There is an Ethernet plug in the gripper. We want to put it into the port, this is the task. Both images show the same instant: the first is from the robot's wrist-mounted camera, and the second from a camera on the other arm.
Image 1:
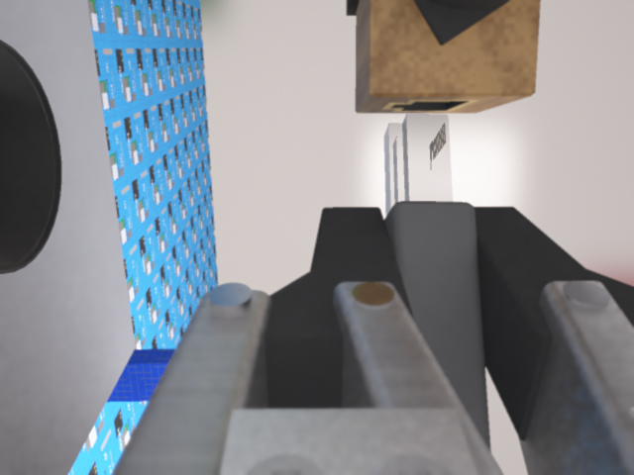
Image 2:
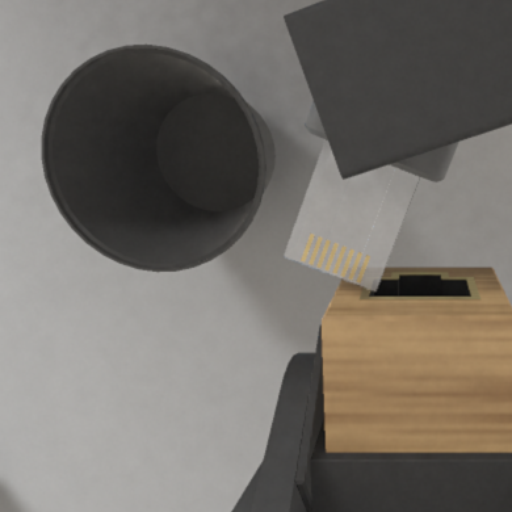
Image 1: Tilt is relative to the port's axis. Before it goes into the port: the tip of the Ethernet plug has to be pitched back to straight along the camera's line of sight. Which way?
Toward the lens
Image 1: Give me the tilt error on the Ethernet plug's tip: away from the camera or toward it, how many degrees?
Away from the camera, 21°
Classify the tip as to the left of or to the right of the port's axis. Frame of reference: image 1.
left
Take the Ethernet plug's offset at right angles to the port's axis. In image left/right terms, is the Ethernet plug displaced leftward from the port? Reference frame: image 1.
Yes
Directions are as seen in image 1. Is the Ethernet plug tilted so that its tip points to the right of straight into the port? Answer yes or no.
no
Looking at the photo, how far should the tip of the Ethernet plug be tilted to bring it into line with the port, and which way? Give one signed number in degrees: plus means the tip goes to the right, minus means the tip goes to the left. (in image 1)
4°
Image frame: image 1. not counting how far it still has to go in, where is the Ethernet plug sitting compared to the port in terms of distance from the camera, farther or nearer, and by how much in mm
farther, 11 mm
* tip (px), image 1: [418, 129]
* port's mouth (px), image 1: [431, 106]
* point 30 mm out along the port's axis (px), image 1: [426, 305]
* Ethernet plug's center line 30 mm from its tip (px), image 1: [426, 308]
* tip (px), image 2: [333, 268]
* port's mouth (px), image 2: [420, 287]
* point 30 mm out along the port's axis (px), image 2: [420, 38]
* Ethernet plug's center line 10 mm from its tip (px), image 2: [362, 194]
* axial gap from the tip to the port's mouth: 3 mm
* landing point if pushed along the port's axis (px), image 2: [334, 288]
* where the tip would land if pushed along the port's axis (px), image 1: [419, 113]
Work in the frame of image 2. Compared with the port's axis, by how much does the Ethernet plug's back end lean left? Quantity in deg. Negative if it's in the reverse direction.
-21
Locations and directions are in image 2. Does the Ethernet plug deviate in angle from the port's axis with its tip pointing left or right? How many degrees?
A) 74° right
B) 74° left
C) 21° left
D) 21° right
C
